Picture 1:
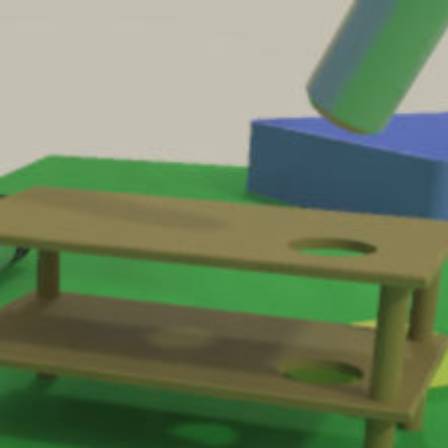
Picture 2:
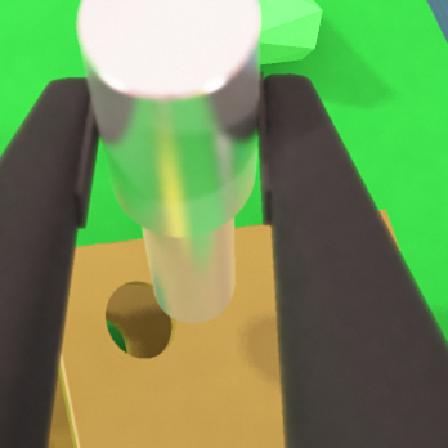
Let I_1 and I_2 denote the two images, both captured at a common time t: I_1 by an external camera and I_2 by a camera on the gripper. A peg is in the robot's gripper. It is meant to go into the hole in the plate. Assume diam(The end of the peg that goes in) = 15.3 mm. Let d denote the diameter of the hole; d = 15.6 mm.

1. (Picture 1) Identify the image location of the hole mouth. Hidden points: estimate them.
(331, 246)
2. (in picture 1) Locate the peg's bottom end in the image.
(340, 114)
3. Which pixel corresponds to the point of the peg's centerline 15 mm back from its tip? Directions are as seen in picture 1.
(388, 34)
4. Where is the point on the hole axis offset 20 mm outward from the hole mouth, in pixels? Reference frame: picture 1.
(342, 128)
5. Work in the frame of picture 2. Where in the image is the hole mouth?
(141, 319)
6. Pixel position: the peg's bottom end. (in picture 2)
(194, 285)
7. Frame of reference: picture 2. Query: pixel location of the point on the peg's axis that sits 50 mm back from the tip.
(183, 174)
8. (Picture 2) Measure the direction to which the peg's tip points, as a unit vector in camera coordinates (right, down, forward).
[0.01, 0.57, 0.82]
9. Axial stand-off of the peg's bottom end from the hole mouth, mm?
22.2 mm
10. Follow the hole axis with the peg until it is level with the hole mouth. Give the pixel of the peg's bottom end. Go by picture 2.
(144, 320)
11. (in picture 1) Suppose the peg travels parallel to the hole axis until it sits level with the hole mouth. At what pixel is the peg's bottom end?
(328, 246)
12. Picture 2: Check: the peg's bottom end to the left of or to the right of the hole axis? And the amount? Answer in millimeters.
Right, 0.8 mm
